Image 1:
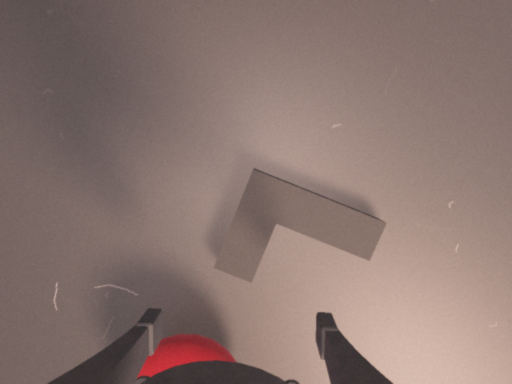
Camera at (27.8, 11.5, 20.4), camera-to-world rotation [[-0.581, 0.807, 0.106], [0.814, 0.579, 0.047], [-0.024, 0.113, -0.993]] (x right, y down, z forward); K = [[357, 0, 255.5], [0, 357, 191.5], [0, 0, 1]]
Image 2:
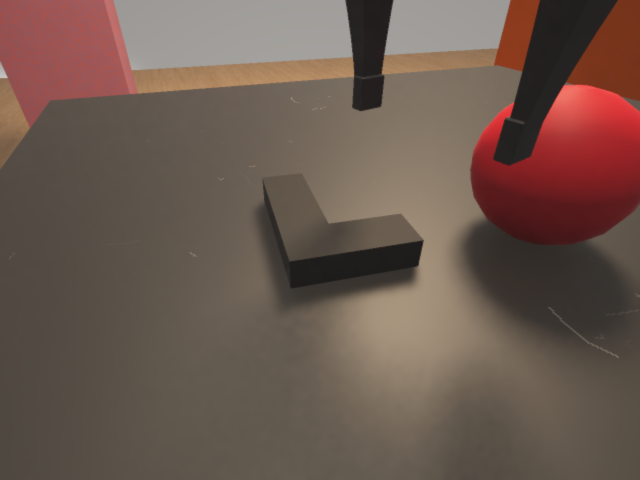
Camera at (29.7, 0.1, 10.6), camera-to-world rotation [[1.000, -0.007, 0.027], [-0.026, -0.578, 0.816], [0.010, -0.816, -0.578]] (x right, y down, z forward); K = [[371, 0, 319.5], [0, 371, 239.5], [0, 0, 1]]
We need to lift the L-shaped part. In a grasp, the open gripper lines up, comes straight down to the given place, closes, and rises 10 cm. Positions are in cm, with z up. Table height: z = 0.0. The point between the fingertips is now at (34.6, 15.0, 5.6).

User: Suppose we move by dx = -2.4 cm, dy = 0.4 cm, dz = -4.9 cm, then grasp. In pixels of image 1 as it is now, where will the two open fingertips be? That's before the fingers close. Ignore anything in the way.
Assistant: (215, 253) and (333, 255)

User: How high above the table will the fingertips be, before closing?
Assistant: 0.6 cm

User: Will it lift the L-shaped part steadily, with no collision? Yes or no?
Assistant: No

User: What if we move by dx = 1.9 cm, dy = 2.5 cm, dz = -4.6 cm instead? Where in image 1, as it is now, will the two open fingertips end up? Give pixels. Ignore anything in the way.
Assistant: (202, 334) and (318, 337)

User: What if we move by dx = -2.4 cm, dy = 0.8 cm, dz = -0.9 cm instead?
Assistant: (212, 283) and (358, 286)

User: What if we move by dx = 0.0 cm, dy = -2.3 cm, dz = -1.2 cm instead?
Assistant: (130, 284) and (272, 287)

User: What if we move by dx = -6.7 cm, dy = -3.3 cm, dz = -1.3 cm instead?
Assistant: (193, 154) and (341, 156)

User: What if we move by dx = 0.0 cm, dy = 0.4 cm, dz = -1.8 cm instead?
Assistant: (179, 310) and (316, 313)

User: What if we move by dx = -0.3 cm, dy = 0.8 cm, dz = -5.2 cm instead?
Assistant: (201, 284) and (316, 286)
